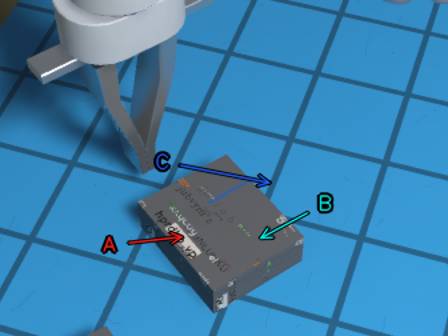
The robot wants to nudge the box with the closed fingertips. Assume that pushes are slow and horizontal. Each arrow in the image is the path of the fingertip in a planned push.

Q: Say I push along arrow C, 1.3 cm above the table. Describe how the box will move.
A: It slides, and turns clockwise by about 35° (seen from above).
